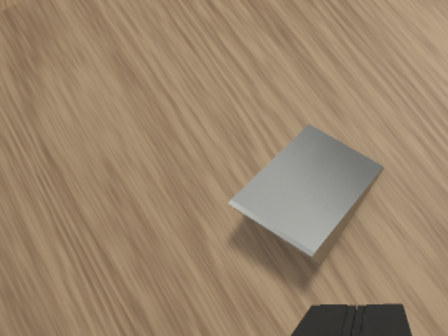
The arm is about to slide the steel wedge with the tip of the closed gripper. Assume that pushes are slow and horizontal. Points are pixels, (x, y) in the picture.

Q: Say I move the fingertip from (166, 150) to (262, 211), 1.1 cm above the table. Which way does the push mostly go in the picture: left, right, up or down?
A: right

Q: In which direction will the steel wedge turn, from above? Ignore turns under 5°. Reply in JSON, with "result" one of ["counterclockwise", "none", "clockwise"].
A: {"result": "counterclockwise"}
